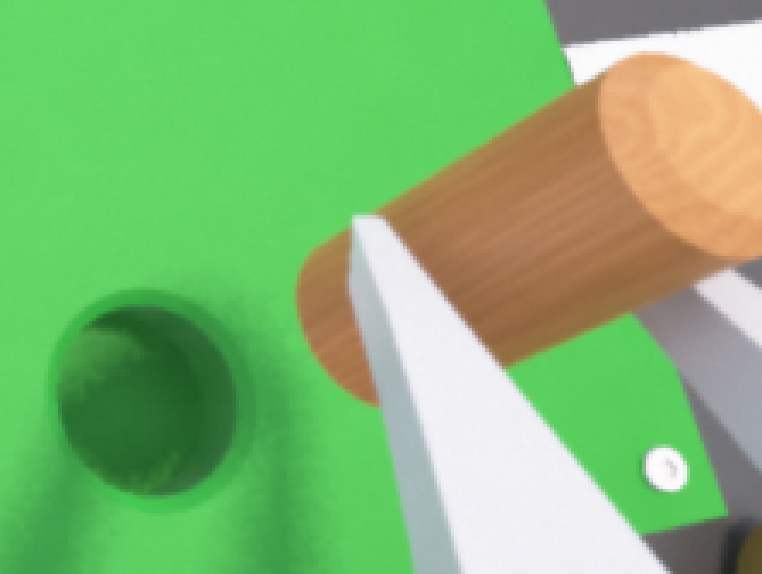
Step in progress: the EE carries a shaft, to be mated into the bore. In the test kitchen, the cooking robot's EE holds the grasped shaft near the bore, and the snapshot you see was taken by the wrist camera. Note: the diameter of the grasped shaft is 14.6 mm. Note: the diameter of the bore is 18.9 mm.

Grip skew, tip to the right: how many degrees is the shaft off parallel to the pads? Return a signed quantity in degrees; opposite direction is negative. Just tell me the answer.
-20

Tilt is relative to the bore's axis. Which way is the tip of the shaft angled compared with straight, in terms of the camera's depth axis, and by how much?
Toward the camera, 16°

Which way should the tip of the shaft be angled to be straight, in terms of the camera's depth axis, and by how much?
Away from the camera, 16°

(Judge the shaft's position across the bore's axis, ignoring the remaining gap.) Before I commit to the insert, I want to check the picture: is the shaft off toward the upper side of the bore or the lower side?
It's off toward the upper side in the picture.

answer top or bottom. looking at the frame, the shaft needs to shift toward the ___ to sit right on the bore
bottom

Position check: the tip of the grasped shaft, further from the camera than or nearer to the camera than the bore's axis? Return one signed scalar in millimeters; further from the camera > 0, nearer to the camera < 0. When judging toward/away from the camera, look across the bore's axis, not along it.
8.3
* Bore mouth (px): (151, 398)
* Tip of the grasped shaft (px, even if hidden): (359, 329)
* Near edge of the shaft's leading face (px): (308, 336)
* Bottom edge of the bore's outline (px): (176, 495)
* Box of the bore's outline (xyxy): [61, 303, 241, 497]
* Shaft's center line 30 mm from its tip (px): (614, 194)
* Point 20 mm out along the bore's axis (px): (216, 387)
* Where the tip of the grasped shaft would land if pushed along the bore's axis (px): (222, 359)
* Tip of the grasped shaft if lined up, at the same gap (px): (274, 376)
